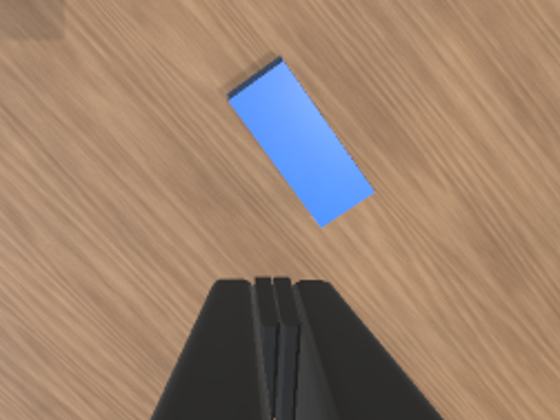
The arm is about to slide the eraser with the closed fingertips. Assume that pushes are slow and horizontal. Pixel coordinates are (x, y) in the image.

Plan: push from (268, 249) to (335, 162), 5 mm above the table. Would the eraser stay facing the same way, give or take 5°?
No.

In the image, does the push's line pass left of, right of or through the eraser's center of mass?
Right of it

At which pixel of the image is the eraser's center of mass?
(300, 142)

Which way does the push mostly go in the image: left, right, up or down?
up
